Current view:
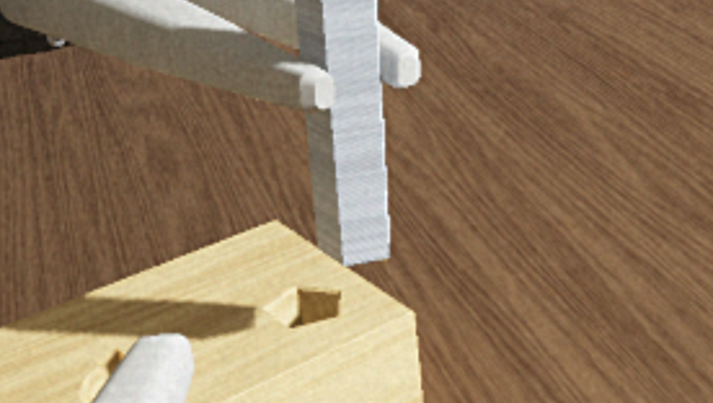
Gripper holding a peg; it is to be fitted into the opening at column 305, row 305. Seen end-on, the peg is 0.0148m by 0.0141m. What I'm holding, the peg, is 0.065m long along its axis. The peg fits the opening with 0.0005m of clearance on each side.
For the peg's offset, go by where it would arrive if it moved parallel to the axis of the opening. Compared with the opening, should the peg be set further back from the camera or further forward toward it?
Further back
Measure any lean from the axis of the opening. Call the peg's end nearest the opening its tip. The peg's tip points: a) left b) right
a
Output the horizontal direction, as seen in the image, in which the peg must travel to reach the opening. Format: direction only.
left
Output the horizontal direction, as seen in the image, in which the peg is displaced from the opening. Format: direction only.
right
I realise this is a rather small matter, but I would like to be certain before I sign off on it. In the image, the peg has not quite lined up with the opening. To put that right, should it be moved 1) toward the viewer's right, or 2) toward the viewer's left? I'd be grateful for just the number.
2
